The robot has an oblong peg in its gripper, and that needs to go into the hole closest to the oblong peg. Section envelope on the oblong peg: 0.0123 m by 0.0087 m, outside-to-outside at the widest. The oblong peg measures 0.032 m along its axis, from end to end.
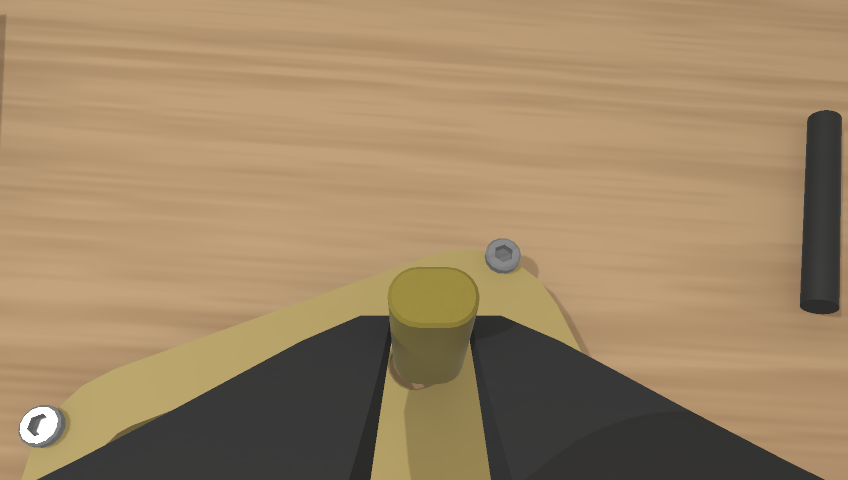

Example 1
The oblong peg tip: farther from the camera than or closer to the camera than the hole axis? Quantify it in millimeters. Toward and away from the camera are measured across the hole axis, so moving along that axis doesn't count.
0 mm
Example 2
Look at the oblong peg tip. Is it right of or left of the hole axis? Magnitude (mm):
1 mm right
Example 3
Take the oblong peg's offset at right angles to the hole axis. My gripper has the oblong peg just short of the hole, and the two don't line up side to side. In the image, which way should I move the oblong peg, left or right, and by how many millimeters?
Left, 1 mm
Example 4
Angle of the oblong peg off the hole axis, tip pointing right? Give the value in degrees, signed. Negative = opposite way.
1
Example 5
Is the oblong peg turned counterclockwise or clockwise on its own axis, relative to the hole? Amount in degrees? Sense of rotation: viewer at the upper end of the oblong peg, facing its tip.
23° clockwise
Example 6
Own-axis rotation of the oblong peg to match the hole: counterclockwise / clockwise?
counterclockwise
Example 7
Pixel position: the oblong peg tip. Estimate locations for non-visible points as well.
(428,360)
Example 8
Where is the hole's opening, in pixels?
(424,359)
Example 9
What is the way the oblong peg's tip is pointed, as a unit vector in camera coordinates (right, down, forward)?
[-0.03, 0.43, 0.90]
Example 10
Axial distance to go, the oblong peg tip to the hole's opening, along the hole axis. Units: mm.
1 mm
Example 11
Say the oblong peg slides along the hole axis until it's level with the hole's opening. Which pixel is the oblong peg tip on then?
(427,361)
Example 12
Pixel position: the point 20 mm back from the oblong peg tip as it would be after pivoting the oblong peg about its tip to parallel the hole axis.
(433,324)
